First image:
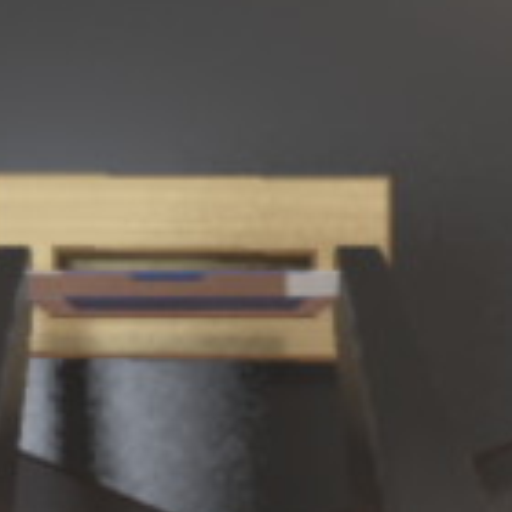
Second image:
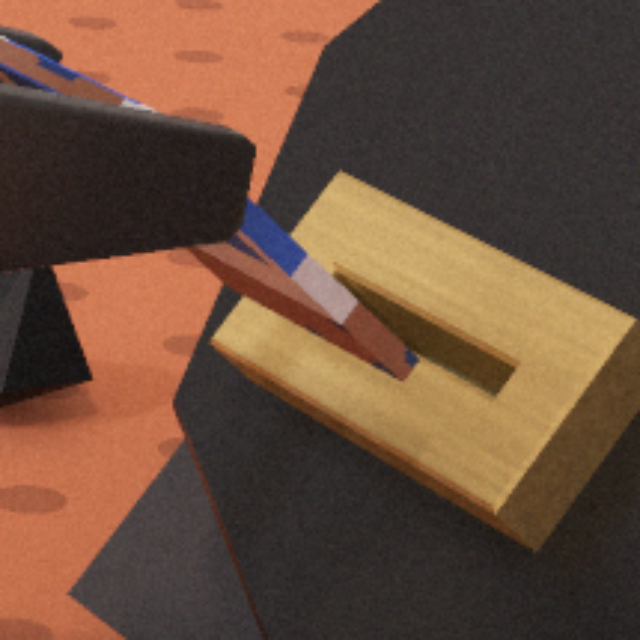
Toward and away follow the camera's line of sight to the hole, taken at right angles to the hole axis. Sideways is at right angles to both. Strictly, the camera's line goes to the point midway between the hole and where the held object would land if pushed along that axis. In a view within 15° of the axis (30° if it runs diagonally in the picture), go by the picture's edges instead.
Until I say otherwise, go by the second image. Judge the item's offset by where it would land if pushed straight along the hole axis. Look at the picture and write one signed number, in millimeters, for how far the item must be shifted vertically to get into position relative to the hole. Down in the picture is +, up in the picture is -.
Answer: -4 mm

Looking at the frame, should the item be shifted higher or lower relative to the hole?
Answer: Higher

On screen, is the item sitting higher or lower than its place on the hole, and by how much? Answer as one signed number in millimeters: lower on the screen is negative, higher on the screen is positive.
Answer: -4 mm
